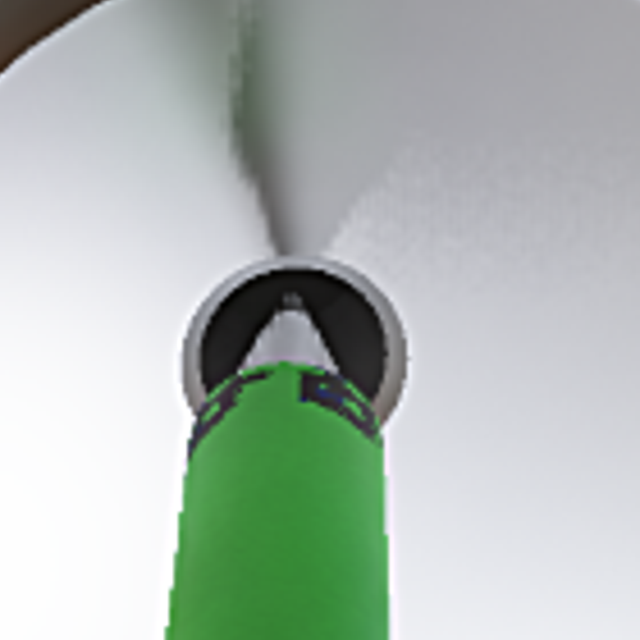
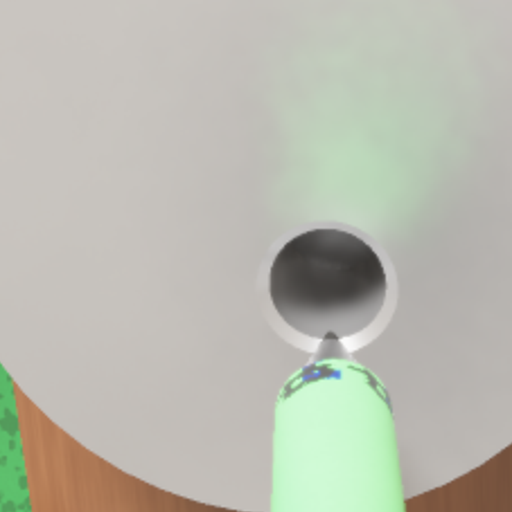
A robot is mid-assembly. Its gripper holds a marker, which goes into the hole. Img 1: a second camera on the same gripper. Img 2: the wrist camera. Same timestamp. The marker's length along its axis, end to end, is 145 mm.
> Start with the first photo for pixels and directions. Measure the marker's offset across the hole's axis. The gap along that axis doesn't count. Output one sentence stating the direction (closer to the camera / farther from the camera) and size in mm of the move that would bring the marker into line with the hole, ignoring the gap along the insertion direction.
Move it 6.4 mm farther from the camera.
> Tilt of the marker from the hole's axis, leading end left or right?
Right
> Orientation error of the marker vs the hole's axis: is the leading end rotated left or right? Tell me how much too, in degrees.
3° right
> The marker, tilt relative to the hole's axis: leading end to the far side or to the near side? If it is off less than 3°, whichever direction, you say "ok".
ok
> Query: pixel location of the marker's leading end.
[291, 302]
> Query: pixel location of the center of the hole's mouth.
[293, 365]
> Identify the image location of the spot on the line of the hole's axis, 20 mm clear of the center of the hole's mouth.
[303, 457]
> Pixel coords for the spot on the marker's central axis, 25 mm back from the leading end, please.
[286, 425]
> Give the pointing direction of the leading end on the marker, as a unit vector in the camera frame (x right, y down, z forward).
[0.09, -0.57, 0.81]
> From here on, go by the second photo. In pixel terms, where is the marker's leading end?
[330, 336]
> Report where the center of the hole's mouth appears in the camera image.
[327, 289]
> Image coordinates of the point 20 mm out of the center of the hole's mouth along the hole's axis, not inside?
[321, 340]
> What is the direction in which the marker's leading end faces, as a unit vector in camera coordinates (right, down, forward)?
[-0.10, -0.45, 0.89]
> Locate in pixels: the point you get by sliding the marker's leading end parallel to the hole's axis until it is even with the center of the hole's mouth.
[331, 331]
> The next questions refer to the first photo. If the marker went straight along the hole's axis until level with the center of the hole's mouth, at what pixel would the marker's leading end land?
[290, 295]
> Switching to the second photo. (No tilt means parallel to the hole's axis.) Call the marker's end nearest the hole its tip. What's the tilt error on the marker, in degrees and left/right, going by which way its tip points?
3° left
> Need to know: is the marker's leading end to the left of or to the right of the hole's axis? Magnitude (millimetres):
1.2 mm right
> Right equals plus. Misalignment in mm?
1.2 mm
